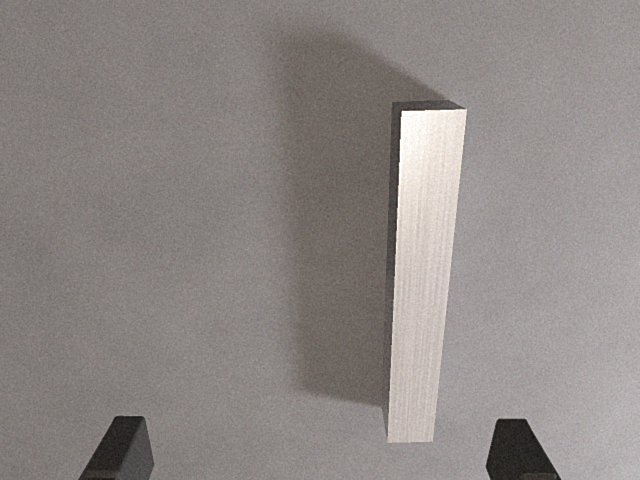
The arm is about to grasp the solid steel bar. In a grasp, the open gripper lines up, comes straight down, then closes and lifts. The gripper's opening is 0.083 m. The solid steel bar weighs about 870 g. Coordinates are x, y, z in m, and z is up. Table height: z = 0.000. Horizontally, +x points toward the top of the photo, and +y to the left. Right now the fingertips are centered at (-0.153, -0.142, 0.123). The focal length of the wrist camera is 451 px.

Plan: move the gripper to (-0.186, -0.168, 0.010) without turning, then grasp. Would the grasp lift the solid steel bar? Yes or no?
Yes

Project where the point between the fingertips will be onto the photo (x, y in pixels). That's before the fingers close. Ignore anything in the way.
(370, 303)

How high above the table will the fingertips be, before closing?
0.010 m

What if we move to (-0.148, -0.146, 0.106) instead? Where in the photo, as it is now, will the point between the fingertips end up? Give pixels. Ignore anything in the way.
(336, 380)

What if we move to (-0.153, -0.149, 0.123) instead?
(347, 441)

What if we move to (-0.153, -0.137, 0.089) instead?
(305, 351)

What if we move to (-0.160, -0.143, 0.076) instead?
(322, 345)
